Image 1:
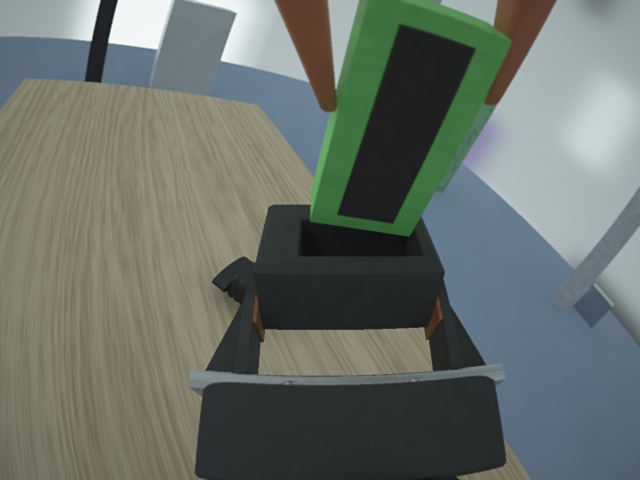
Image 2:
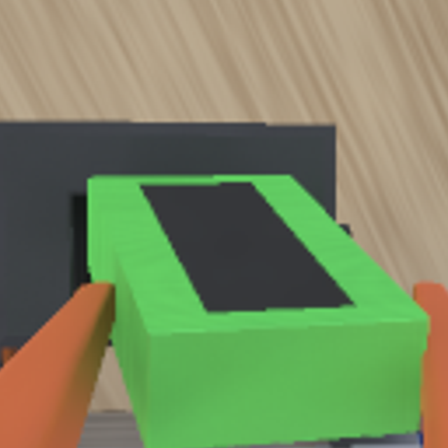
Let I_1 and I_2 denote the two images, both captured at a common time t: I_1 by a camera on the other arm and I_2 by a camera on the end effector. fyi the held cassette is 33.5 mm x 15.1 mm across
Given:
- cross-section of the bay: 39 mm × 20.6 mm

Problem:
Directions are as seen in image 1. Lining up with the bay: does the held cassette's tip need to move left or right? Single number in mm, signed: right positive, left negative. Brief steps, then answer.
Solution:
Tip at (359, 212), bay at (359, 235)
Gap along the axis ≈ 5.1 mm
Pushed straight in, it lands at (359, 225)
Its miss has a component of 1.3 px left
Scale that way ≈ 2.97 px/mm
Offset = 1.3 / 2.97 = 0.4 mm
Final answer: 0.4
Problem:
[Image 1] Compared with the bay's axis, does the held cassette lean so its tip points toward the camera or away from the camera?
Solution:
Away
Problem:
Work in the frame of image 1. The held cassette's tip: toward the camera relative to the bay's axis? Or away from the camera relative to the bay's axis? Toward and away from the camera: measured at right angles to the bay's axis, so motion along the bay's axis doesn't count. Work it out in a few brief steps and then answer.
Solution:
Tip at (359, 212), bay at (359, 235)
Gap along the axis ≈ 5.1 mm
Pushed straight in, it lands at (359, 225)
Its miss has a component of 10.4 px away from the camera
Scale that way ≈ 1.67 px/mm
Offset = 10.4 / 1.67 = 6.2 mm
Final answer: Away
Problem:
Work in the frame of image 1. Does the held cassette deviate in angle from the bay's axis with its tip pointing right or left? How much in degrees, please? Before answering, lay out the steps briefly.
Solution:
Tip at (359, 212)
50 mm back along its center line: (411, 78)
If it were straight, that would be at (368, 60)
The difference has a component of 42.1 px right
At about 3.79 px/mm, that's 42.1 / 3.79 = 11.1 mm
Its tail end leans asin(11.1 / 50) = 13° that way, so its tip points left
Final answer: Left, 13°
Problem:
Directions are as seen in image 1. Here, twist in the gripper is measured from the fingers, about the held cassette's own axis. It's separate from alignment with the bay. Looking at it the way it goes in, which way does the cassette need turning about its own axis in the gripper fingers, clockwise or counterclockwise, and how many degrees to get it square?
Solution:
3° counterclockwise
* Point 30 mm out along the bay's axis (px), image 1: (365, 150)
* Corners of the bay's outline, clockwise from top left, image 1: (301, 219), (410, 219), (423, 254), (298, 255)
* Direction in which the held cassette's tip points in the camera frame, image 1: [-0.19, 0.63, 0.75]
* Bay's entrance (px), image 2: (188, 255)
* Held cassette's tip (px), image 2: (189, 219)
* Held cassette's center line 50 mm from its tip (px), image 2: (254, 325)
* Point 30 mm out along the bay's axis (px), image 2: (183, 266)
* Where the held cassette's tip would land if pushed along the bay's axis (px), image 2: (190, 219)
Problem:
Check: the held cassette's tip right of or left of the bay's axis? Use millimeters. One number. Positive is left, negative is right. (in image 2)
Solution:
-0.4
